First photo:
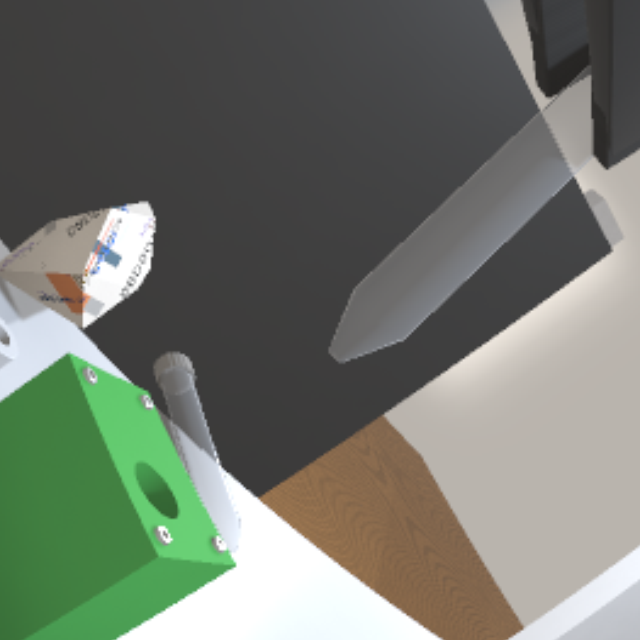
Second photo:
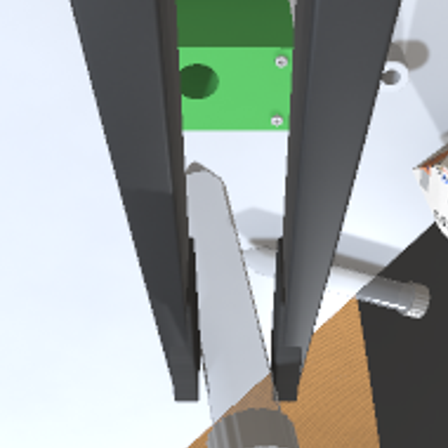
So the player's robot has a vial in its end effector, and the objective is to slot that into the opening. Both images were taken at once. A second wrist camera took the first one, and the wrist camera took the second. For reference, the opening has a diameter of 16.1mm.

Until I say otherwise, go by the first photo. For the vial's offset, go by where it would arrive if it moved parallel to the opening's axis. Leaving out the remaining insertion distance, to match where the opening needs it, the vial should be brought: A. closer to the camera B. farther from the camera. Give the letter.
B
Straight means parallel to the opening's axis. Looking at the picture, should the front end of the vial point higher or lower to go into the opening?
higher
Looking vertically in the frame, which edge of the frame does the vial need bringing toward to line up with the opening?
The bottom edge
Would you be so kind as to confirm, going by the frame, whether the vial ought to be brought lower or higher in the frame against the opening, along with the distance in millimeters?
Lower, 2.6 mm
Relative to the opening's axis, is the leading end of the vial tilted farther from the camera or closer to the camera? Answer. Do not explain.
Farther
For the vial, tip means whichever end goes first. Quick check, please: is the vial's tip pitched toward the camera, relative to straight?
No
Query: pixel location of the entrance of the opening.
[156, 490]
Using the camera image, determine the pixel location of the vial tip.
[334, 356]
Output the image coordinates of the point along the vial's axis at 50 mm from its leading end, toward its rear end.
[495, 202]
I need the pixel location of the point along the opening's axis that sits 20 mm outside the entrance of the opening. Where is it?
[219, 448]
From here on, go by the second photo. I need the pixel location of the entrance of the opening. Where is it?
[196, 81]
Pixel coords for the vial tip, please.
[194, 167]
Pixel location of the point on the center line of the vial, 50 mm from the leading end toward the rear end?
[216, 272]
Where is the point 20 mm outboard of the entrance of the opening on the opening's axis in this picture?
[196, 114]
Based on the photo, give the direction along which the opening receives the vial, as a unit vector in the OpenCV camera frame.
[-0.03, -0.81, 0.59]
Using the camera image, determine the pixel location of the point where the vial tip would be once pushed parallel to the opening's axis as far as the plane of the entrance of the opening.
[194, 63]
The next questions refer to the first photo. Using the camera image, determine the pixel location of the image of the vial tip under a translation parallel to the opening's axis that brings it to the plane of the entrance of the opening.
[139, 487]
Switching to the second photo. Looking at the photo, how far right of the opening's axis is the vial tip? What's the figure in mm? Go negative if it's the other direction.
-0.7
